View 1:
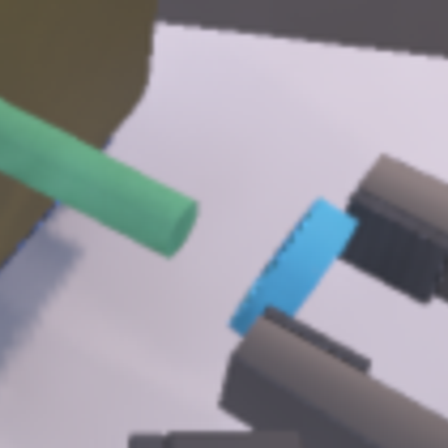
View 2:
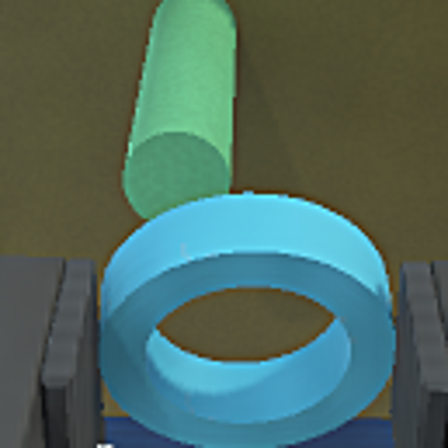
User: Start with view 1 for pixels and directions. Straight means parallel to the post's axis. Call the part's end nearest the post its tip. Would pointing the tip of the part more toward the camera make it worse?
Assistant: Yes

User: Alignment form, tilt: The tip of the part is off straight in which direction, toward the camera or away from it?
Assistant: The tip is off straight by 15° toward the camera.

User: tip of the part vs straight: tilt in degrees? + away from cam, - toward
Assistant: -15°

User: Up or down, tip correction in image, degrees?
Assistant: Down 7°

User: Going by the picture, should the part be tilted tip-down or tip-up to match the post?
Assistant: tip-down

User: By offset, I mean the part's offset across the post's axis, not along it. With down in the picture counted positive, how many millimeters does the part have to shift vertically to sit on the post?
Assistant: 2.1 mm

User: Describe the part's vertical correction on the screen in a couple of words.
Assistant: Move it down

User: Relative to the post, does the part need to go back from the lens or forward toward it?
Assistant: Forward toward the lens, 7.7 mm.

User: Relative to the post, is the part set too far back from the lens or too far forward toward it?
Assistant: Too far back from the lens, 7.7 mm.

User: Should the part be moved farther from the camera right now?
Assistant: No
